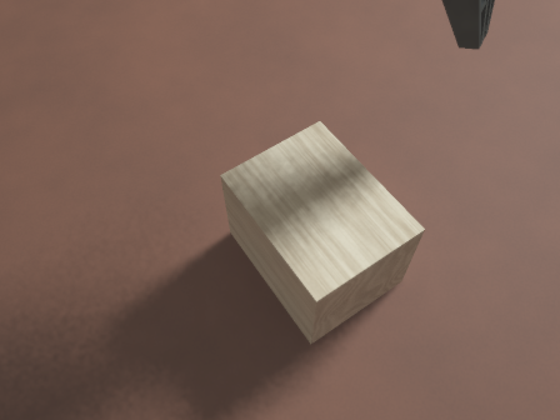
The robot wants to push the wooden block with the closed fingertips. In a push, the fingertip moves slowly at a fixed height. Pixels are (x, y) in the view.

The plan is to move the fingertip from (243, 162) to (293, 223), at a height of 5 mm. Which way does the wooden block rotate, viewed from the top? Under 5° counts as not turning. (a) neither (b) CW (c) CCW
a

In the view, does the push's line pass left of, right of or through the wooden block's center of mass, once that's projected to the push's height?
Through it

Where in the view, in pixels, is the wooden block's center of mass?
(315, 231)

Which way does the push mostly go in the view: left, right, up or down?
down
